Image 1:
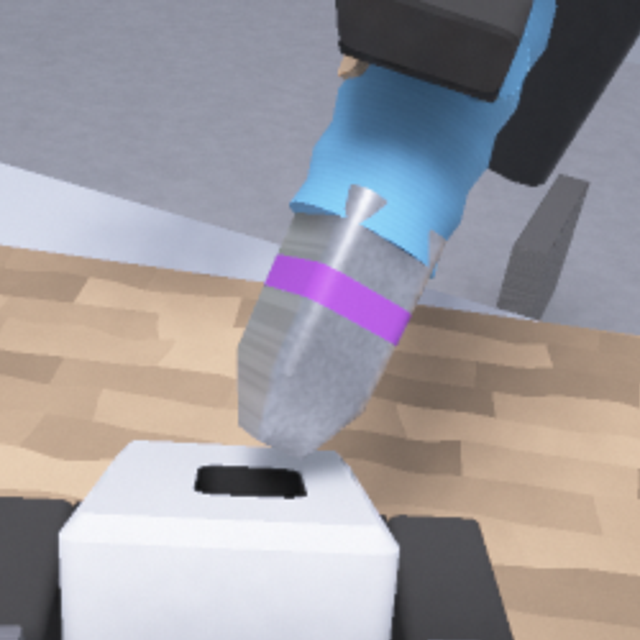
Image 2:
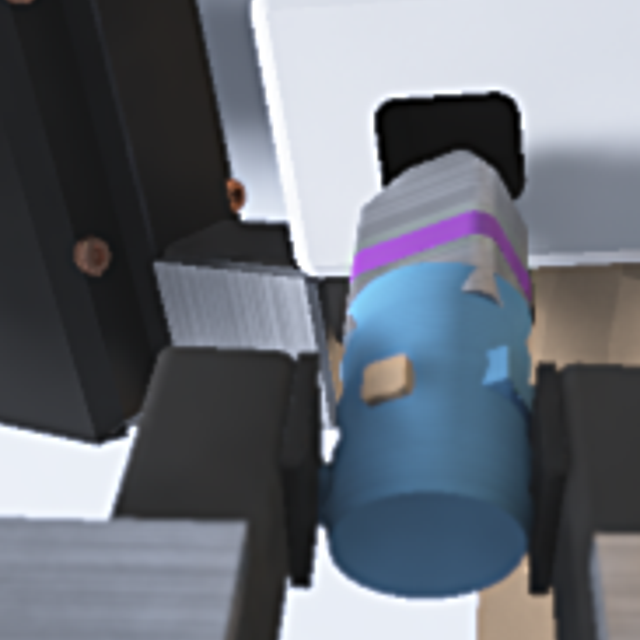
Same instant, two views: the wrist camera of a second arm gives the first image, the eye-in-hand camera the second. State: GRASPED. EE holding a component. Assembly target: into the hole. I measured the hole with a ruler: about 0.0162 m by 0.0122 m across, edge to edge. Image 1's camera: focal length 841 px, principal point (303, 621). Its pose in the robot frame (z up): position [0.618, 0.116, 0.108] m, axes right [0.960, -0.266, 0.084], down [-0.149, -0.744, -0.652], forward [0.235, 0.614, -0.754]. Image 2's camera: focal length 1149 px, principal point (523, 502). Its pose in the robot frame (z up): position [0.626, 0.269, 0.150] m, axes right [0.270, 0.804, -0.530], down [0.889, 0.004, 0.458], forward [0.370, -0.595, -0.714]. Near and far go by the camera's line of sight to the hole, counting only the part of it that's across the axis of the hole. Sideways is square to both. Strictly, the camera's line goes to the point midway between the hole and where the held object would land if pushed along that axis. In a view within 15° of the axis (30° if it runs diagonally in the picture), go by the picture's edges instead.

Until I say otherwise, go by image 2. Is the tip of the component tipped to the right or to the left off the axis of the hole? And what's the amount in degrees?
14° left
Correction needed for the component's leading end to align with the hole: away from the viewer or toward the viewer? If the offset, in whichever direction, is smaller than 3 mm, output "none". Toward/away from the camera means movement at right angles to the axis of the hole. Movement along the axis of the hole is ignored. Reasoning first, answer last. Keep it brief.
Image 2: tip at (446, 181), hole at (450, 152)
Image 1: tip at (270, 442), hole at (250, 480)
Let g be the gap along the axis, d the offset away from image 2's camera, and s the offset to the right in image 2
s ≈ 1.1 mm
In image 2 it looks 2.8 mm out along the axis: 0.27 g + 0.96 d - 0.01 s = 2.8
In image 1 it looks 4.3 mm out along the axis: 0.98 g - 0.11 d + 0.18 s = 4.3
Solving: g = 4.4 mm, d = 1.7 mm
So: none
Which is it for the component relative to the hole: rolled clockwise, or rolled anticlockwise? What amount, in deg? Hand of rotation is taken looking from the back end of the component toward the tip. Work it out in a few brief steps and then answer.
Across its tip, its midline runs from (413, 194) to (480, 168)
Matched to the hole, that would run from (409, 184) to (484, 178)
So it's rolled about 18° anticlockwise
So: 18° anticlockwise
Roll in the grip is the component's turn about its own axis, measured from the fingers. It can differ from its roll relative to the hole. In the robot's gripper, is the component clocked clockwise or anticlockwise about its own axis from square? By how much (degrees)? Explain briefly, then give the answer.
Across its tip, its midline runs from (413, 194) to (480, 168)
Square in the fingers, that would run from (408, 178) to (484, 184)
So it's rolled about 29° anticlockwise
So: 29° anticlockwise
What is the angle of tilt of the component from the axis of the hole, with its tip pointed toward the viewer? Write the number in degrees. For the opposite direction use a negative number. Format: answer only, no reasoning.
17
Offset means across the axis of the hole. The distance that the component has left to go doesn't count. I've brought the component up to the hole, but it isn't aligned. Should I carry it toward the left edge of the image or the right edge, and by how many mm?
The left edge, 1.1 mm
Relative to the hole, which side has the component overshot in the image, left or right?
Right
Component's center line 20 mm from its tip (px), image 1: (350, 267)
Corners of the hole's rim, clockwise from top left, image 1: (198, 464), (299, 469), (309, 499), (191, 494)
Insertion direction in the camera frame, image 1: [-0.06, 0.93, 0.36]
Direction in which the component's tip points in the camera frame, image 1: [-0.43, 0.87, 0.26]
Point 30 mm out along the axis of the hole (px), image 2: (406, 237)
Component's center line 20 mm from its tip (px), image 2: (439, 309)
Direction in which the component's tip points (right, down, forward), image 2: [-0.01, -0.79, 0.61]
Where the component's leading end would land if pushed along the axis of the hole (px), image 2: (451, 170)
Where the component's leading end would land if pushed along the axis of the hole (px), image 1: (268, 481)
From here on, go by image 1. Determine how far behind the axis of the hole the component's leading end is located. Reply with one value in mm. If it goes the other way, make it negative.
0.0
